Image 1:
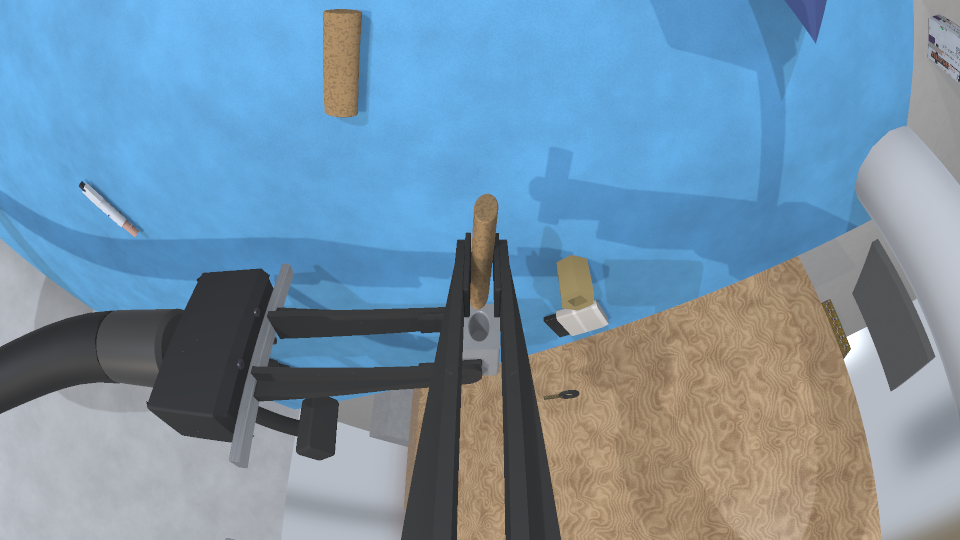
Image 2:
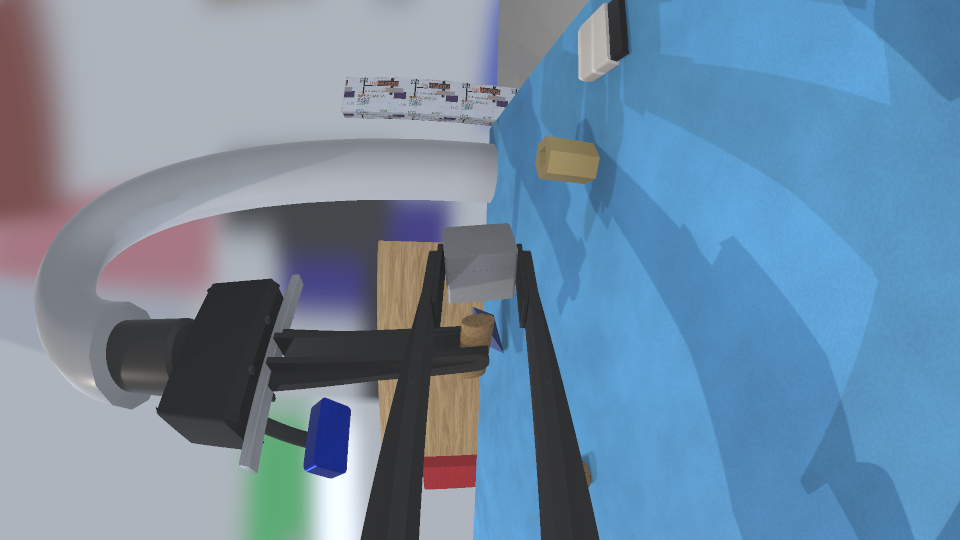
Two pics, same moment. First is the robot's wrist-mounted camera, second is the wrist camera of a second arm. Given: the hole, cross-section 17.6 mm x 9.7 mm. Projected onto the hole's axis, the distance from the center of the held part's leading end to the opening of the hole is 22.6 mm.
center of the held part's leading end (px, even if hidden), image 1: (479,295)
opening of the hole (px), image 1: (479,325)
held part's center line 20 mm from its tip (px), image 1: (481,263)
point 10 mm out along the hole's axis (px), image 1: (479,312)
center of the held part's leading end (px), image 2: (478,320)
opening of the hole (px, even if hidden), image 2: (479,284)
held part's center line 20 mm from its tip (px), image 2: (475,344)
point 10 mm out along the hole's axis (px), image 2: (479,301)
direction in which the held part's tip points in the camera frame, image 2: [0.08, -0.72, -0.69]
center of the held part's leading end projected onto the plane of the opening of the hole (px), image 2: (477,285)
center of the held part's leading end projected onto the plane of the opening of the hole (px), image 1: (479,326)
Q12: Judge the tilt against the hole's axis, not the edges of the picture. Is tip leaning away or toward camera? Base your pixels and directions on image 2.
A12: toward
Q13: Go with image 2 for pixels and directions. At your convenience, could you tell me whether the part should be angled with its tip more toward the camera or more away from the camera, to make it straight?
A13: Away
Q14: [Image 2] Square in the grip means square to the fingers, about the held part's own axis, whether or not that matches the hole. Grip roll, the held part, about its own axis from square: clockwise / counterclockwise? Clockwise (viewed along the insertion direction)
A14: clockwise
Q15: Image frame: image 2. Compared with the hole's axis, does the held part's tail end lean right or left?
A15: left
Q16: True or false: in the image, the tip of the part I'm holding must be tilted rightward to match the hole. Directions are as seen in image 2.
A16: False
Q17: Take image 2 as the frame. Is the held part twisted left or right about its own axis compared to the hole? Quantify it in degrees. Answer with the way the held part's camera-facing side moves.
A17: 6.4° right
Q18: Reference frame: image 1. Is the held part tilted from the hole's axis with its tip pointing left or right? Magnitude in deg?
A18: 3.1° left
